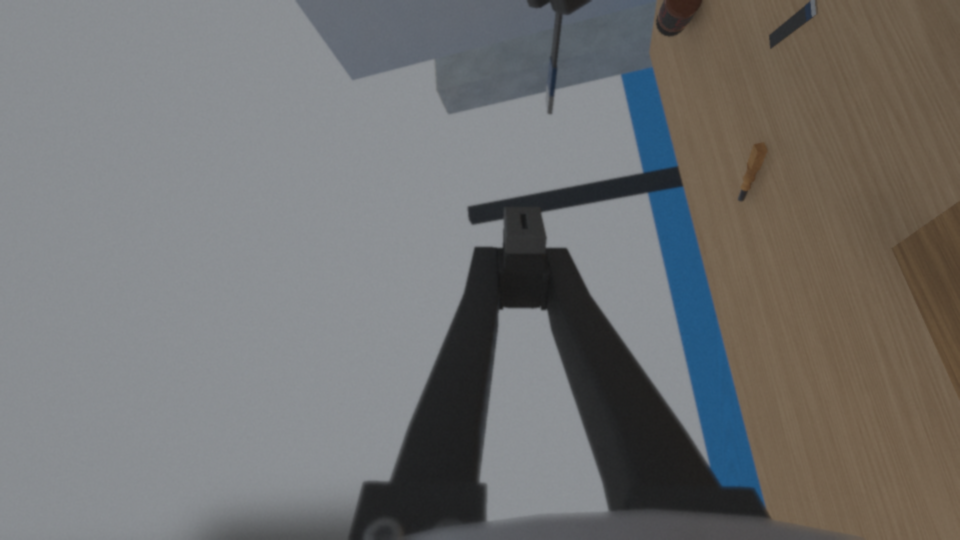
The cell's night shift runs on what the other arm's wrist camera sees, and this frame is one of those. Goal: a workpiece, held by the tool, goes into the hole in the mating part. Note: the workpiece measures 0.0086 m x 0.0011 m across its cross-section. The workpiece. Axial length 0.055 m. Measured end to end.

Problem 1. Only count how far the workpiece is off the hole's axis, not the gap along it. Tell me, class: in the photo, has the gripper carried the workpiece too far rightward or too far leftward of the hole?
It has carried it too far rightward.
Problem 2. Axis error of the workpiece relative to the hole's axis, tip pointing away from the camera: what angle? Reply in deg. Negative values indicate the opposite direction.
+8
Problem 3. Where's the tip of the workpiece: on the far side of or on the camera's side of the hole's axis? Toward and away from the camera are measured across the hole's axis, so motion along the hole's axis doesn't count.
far side
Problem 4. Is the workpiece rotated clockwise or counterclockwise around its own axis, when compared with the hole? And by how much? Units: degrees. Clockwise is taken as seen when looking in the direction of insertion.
clockwise, 2°
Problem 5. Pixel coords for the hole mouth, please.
(524, 220)
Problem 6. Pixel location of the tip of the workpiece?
(548, 106)
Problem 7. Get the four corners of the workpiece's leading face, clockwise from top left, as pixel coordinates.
(545, 99), (549, 100), (552, 114), (547, 114)
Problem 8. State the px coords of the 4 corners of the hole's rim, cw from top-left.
(520, 213), (526, 213), (528, 228), (522, 228)
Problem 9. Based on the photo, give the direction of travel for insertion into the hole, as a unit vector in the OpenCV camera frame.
[-0.01, 0.83, 0.55]
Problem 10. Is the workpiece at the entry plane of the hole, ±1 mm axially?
no
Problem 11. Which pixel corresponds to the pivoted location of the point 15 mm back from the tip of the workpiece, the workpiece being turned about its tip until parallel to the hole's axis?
(554, 34)
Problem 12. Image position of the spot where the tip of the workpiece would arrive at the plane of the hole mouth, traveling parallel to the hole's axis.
(539, 218)
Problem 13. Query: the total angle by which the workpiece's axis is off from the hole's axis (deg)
8°
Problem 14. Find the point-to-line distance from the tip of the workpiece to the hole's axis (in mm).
4 mm
